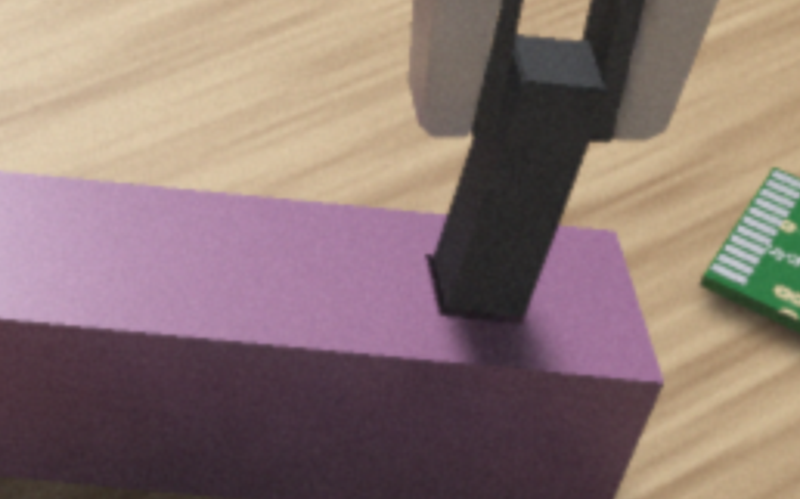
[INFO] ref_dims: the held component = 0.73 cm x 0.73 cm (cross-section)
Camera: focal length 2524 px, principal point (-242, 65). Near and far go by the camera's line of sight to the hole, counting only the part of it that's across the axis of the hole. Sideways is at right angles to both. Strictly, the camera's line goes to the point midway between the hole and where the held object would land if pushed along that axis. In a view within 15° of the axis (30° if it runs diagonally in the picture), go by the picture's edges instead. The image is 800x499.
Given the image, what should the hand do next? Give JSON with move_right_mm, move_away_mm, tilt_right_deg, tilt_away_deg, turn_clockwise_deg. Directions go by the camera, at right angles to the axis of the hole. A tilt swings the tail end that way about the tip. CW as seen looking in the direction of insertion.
{"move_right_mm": -0.1, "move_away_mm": 0.0, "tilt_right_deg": 0, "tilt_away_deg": 0, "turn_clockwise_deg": 0}
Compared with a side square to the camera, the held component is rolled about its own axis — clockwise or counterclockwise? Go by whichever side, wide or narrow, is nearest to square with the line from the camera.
Counterclockwise
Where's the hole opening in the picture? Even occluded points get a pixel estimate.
(476, 289)
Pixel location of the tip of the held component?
(477, 288)
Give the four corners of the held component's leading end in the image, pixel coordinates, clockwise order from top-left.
(432, 257), (509, 265), (524, 319), (445, 311)
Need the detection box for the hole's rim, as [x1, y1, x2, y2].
[427, 256, 525, 322]
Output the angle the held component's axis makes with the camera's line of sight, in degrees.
51°
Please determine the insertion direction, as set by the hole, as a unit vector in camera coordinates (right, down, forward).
[-0.08, 0.78, 0.62]
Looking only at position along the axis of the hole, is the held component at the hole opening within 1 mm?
Yes
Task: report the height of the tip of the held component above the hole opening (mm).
0.2 mm
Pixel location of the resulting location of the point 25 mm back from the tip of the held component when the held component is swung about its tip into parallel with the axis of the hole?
(552, 78)
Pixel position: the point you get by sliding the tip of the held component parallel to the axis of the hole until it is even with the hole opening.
(477, 289)
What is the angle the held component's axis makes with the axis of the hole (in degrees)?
0°
